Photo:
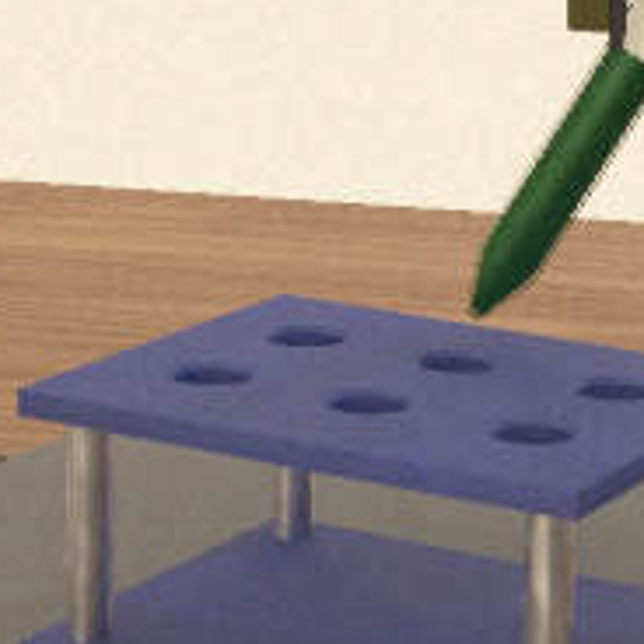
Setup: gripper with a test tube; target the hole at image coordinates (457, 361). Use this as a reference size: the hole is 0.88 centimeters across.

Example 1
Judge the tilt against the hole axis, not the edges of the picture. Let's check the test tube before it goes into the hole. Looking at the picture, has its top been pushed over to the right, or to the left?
Right
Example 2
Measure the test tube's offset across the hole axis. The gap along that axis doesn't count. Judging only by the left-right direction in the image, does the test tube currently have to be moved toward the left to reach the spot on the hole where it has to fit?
Yes
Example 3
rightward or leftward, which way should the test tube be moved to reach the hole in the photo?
leftward
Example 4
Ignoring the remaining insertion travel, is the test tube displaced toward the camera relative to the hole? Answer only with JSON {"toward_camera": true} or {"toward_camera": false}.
{"toward_camera": false}
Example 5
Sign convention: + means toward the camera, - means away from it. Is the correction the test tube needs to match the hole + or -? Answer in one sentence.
The correction is +.
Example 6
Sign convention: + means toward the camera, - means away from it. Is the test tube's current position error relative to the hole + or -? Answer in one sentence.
The error is -.
